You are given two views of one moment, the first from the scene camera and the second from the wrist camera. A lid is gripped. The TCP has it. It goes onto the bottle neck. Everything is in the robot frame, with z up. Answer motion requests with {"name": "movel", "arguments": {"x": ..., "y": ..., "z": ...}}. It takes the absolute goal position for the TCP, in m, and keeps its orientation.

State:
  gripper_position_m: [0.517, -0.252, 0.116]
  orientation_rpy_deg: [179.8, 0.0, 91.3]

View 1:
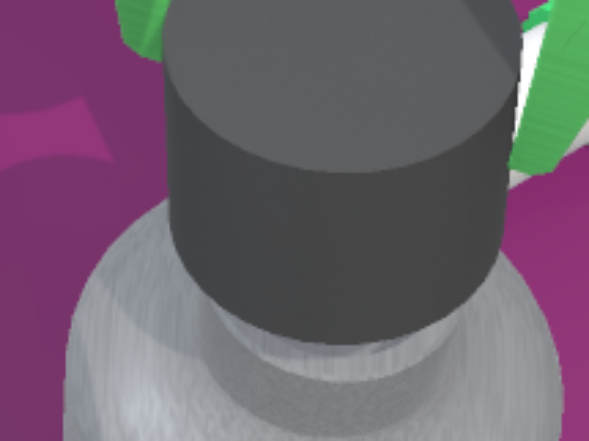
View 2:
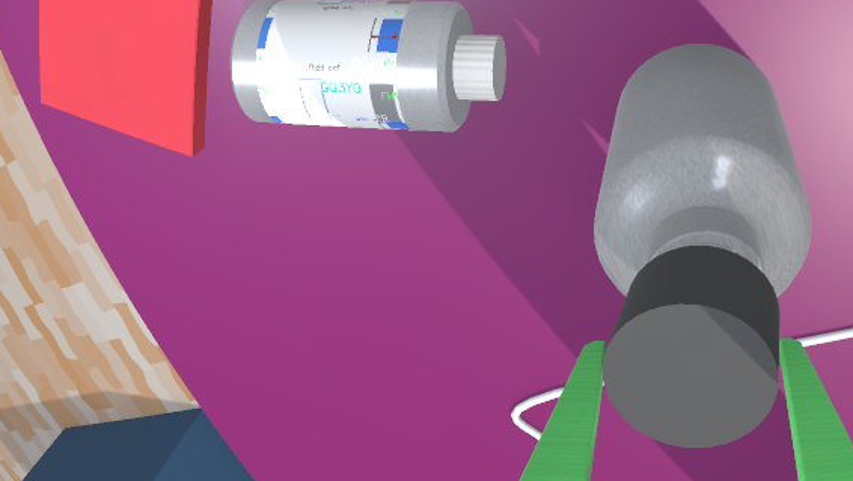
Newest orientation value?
[179.8, 0.0, 91.3]
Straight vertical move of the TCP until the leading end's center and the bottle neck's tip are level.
{"name": "movel", "arguments": {"x": 0.517, "y": -0.252, "z": 0.106}}
